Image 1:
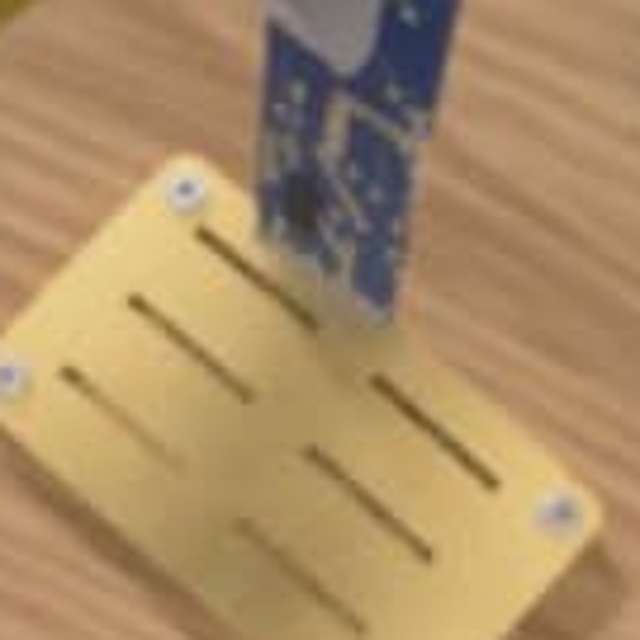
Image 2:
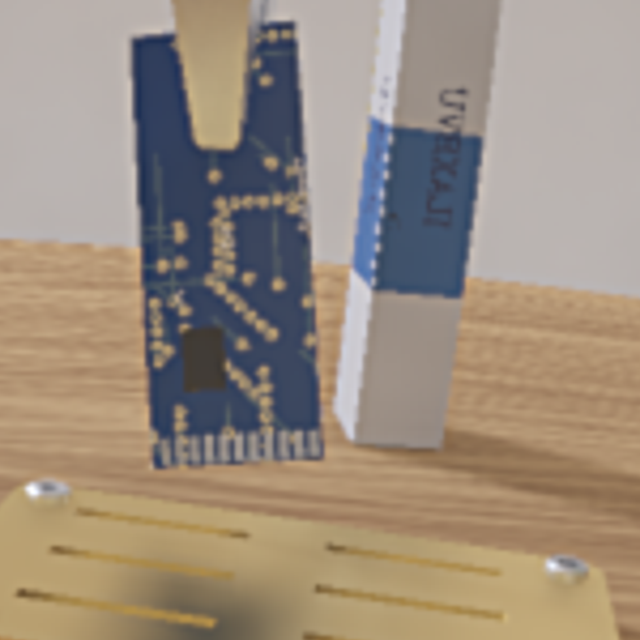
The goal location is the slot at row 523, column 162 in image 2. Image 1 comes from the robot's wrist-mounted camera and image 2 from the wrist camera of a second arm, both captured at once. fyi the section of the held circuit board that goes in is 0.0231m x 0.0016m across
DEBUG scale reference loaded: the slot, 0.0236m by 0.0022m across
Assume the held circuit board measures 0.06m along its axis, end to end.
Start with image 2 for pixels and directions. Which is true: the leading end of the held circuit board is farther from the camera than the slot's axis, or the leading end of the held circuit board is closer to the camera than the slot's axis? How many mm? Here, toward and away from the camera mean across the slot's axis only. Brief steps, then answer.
Image 2: tip at (237, 464), slot at (162, 523)
Image 1: tip at (320, 281), slot at (256, 278)
Let g be the gap along the axis, d the offset away from image 2's camera, and s the offset to the right in image 2
s ≈ 9.3 mm
In image 2 it looks 8.7 mm out along the axis: 0.93 g + 0.37 d - 0.01 s = 8.7
In image 1 it looks 8.5 mm across the axis (right is positive): 0.65 d + 0.76 s = 8.5
Solving: g = 8.6 mm, d = 2.2 mm
Answer: Farther, 2.2 mm
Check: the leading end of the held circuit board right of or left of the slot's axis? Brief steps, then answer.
Tip at (237, 464), slot at (162, 523)
Gap along the axis ≈ 8.5 mm
Pushed straight in, it lands at (231, 523)
Its miss has a component of 69.2 px right
Scale that way ≈ 7.42 px/mm
Offset = 69.2 / 7.42 = 9.3 mm
Answer: Right
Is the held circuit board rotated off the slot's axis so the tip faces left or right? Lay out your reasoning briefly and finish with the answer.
Tip at (237, 464)
30 mm back along its center line: (225, 241)
If it were straight, that would be at (259, 243)
The difference has a component of 33.4 px left
At about 7.68 px/mm, that's 33.4 / 7.68 = 4.3 mm
Its rear end leans asin(4.3 / 30) = 8° that way, so its tip points right
Answer: Right
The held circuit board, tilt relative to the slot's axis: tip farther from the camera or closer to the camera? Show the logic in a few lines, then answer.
If it were straight, the held circuit board would be seen about 71° from end-on
It's seen about 90° from end-on
Its rear end leans 90 - 71 = 19° farther from the camera, so its tip points closer to the camera
Answer: Closer
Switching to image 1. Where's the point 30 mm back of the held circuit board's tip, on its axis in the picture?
(341, 125)
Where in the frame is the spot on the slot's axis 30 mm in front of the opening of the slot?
(247, 202)
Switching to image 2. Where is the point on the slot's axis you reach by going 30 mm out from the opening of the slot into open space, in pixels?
(180, 304)
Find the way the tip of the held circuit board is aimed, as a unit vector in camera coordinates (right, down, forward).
[0.05, 0.99, 0.09]
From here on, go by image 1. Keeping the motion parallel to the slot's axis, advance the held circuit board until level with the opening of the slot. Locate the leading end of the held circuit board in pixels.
(320, 299)
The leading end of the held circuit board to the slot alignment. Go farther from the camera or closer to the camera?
Farther
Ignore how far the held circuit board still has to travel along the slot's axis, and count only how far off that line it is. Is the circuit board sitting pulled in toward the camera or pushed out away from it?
Pulled in toward the camera, 3.7 mm.
